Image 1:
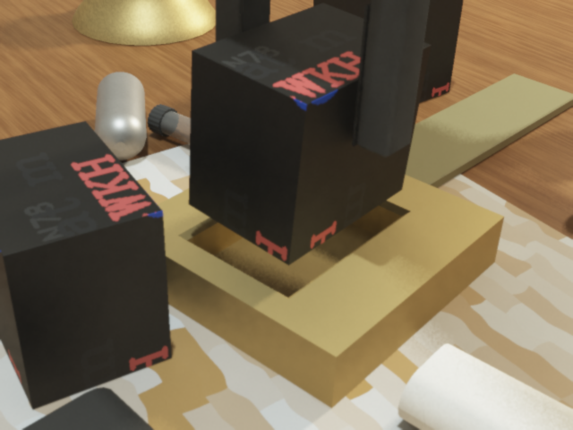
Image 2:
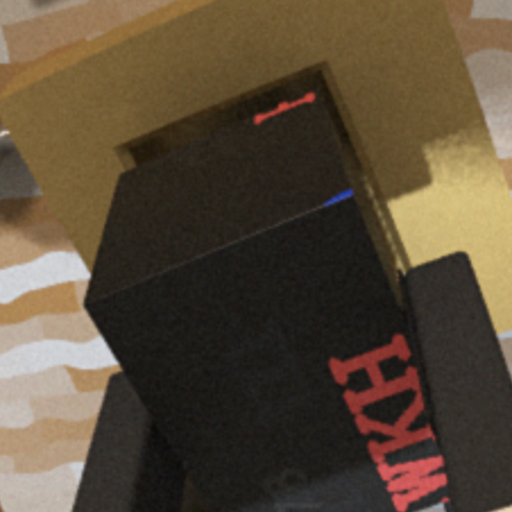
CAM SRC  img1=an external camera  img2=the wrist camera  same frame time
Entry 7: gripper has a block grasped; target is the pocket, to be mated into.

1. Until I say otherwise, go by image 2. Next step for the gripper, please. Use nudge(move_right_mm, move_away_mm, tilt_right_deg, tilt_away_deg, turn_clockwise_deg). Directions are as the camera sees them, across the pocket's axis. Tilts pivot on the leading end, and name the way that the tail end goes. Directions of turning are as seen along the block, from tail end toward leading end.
nudge(0.5, 0.2, -3, 2, 0)

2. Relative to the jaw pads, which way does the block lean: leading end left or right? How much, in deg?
4° left
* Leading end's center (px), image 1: (298, 197)
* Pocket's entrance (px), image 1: (297, 223)
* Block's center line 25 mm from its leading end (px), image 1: (306, 129)
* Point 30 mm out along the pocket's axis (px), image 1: (301, 142)
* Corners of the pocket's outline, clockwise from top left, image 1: (186, 235), (305, 167), (402, 211), (288, 292)
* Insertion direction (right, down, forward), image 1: [-0.03, 0.84, 0.55]
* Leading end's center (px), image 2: (277, 256)
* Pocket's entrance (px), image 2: (280, 235)
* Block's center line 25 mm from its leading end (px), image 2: (284, 319)
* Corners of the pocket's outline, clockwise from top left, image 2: (125, 152), (321, 72), (421, 314), (245, 375)
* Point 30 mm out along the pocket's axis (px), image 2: (279, 310)
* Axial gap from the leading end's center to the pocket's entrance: 10 mm
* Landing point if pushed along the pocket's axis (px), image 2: (277, 235)
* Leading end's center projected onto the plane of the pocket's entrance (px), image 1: (297, 222)
